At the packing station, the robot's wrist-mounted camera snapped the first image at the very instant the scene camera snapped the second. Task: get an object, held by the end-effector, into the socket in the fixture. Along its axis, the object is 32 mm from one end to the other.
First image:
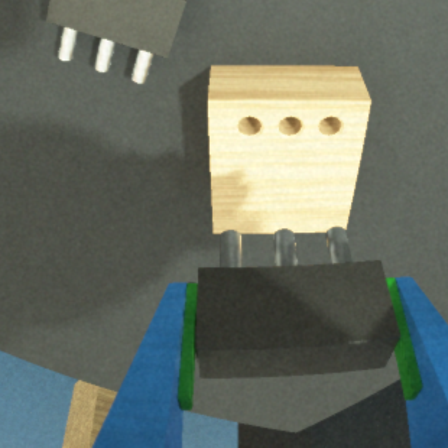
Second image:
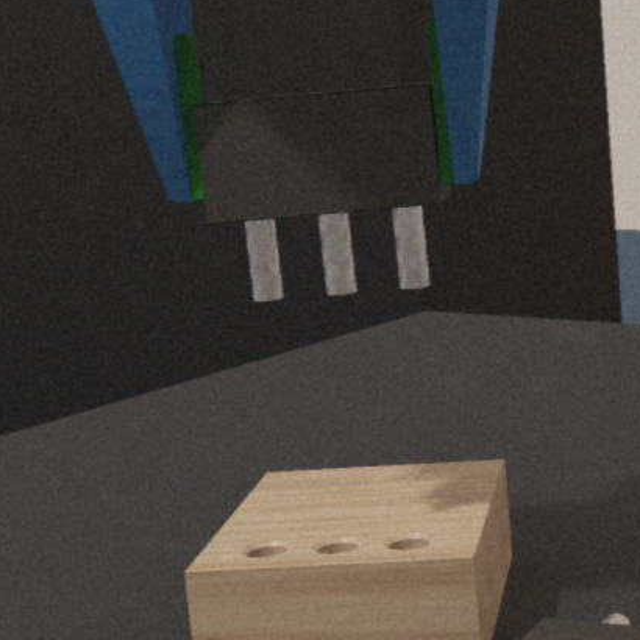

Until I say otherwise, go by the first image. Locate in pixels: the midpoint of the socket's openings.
x=290, y=127
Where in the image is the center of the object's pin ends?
x=283, y=235
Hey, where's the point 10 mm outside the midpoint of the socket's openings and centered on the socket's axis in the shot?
x=293, y=149
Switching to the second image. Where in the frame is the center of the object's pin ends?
x=341, y=292
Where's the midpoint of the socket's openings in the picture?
x=337, y=545
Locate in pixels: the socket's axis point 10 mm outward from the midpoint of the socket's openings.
x=331, y=487
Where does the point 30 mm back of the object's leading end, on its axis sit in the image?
x=320, y=107
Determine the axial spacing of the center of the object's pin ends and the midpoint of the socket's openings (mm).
43.0 mm
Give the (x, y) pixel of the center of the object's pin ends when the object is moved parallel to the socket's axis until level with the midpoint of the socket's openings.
x=365, y=546
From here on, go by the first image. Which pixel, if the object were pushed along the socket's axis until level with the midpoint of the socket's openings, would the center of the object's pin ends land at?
x=273, y=123
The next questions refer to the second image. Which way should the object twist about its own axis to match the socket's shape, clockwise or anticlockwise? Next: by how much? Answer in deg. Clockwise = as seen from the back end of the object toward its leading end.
0 degrees
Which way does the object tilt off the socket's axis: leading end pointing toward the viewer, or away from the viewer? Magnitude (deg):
toward, 1 degree
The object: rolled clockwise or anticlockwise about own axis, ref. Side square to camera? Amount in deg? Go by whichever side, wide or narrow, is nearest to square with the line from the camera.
clockwise, 12 degrees
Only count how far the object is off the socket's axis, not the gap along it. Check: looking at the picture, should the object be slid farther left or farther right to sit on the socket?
Farther left
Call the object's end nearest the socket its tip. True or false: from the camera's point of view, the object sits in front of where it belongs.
True
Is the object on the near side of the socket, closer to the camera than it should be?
Yes
